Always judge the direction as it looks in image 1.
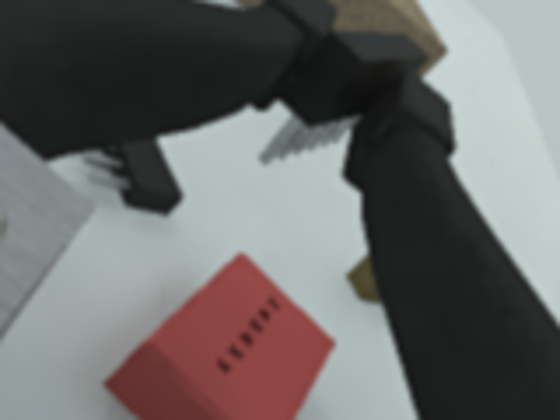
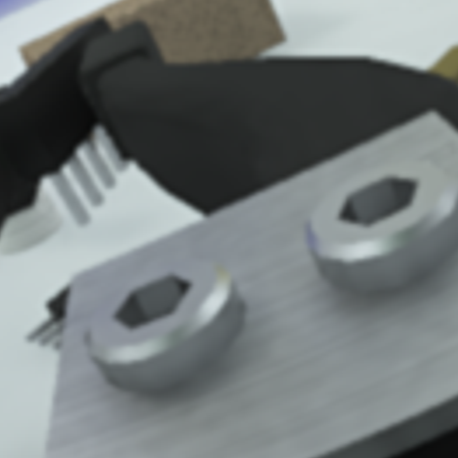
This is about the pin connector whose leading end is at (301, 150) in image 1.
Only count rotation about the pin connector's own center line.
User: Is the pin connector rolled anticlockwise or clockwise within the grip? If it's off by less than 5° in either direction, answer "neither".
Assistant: Clockwise

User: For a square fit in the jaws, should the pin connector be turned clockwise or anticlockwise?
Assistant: Anticlockwise
